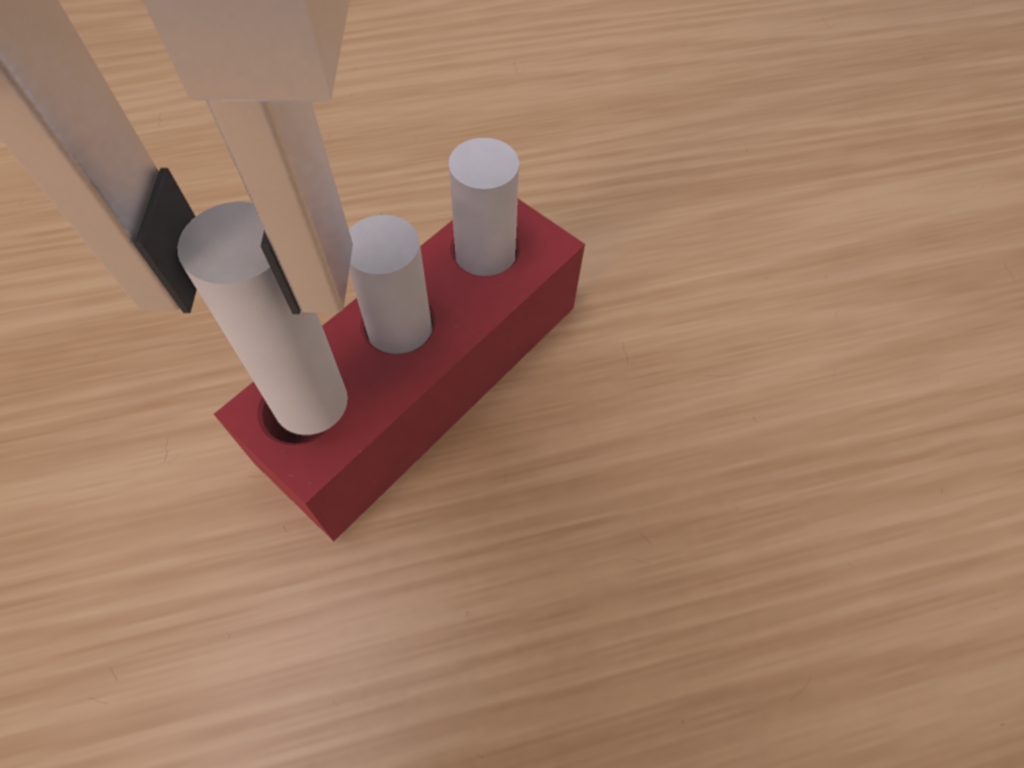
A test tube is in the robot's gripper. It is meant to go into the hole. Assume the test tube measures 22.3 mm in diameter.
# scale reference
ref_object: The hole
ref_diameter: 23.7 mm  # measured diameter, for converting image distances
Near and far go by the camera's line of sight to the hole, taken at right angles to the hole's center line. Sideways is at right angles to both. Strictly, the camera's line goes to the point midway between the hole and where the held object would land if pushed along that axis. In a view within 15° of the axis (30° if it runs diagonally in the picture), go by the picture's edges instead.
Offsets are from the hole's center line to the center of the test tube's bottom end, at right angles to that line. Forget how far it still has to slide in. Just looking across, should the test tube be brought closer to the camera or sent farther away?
farther away
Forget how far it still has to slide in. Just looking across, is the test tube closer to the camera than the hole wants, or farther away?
closer
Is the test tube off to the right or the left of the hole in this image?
The right
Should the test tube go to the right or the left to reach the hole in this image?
The left
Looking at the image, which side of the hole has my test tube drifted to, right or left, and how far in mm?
Right, 4.2 mm
